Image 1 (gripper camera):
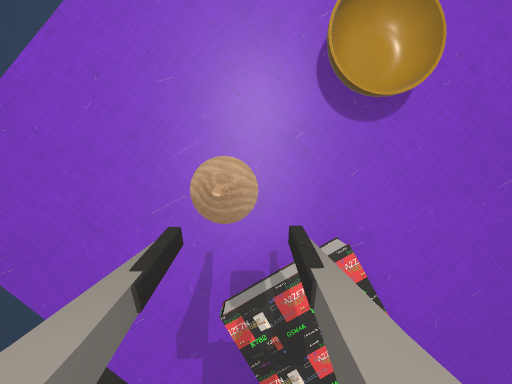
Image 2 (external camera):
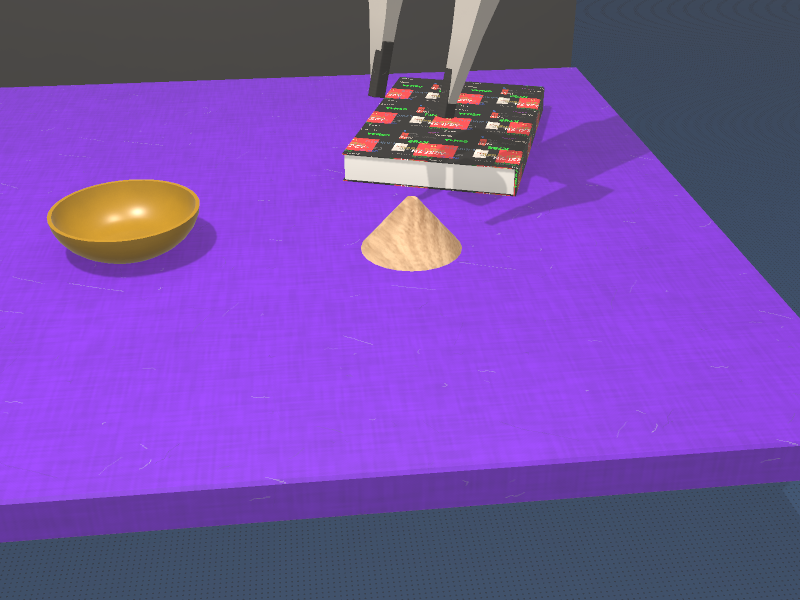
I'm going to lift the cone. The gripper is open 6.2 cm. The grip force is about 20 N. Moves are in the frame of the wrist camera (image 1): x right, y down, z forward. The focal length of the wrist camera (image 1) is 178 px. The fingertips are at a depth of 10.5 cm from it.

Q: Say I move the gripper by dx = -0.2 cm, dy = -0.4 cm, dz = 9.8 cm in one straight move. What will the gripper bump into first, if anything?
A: The cone

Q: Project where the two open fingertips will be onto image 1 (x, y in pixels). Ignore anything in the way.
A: (216, 210) and (271, 210)

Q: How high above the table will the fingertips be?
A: 0.5 cm

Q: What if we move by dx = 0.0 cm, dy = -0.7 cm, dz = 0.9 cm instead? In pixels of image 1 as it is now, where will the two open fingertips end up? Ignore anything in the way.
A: (188, 220) and (285, 219)

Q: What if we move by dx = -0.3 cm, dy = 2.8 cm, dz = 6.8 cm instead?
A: (208, 247) and (272, 246)
